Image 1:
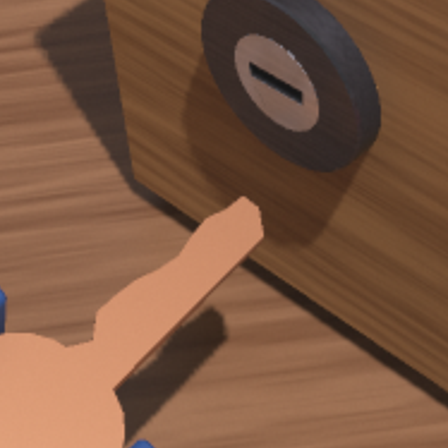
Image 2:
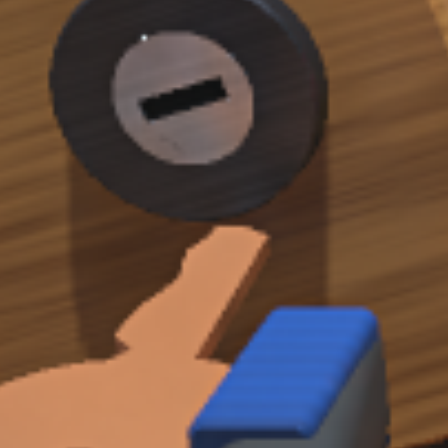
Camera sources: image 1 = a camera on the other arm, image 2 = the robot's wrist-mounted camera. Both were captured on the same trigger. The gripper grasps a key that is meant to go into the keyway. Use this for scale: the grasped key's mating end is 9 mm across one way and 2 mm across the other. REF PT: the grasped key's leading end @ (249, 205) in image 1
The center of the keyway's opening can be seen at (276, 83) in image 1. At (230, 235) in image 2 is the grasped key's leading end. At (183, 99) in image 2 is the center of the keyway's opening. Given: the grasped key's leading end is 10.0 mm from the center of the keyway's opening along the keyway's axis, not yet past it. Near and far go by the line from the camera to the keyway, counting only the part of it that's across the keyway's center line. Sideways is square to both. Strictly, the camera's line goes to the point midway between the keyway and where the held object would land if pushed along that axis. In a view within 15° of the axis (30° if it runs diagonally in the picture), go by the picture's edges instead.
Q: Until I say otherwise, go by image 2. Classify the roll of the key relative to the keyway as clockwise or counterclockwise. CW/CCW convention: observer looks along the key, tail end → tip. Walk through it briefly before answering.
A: Across its tip, its midline runs from (217, 236) to (244, 235)
Matched to the keyway, that would run from (218, 239) to (243, 231)
So it's rolled about 17° clockwise
=> Clockwise
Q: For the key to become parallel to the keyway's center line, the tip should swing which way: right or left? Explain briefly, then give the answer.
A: Tip at (230, 235)
30 mm back along its center line: (150, 358)
If it were straight, that would be at (117, 370)
The difference has a component of 34.0 px right
At about 11.46 px/mm, that's 34.0 / 11.46 = 3.0 mm
Its tail end leans asin(3.0 / 30) = 6° that way, so its tip points left
=> Right
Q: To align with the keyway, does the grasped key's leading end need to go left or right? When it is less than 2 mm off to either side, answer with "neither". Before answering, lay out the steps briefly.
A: Tip at (230, 235), keyway at (183, 99)
Gap along the axis ≈ 10.0 mm
Pushed straight in, it lands at (261, 199)
Its miss has a component of 65.8 px right
Scale that way ≈ 9.29 px/mm
Offset = 65.8 / 9.29 = 7.1 mm
=> Left
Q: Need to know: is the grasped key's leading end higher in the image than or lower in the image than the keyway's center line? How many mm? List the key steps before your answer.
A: Tip at (230, 235), keyway at (183, 99)
Gap along the axis ≈ 10.0 mm
Pushed straight in, it lands at (261, 199)
Its miss has a component of 100.8 px down in the image
Scale that way ≈ 8.78 px/mm
Offset = 100.8 / 8.78 = 11.5 mm
=> 11.5 mm lower
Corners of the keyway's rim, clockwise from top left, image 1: (249, 60), (302, 91), (303, 106), (250, 75)
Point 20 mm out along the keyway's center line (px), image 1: (168, 165)
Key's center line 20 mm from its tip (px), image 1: (153, 300)
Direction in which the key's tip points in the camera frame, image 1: [0.66, -0.55, 0.51]
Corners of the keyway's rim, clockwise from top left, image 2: (136, 100), (219, 75), (229, 97), (147, 122)
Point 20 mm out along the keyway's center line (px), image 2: (109, 165)
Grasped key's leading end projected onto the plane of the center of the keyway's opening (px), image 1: (300, 164)
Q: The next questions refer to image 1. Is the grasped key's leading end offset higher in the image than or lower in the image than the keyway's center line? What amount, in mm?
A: 10.5 mm lower
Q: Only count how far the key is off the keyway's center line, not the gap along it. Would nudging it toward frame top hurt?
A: No
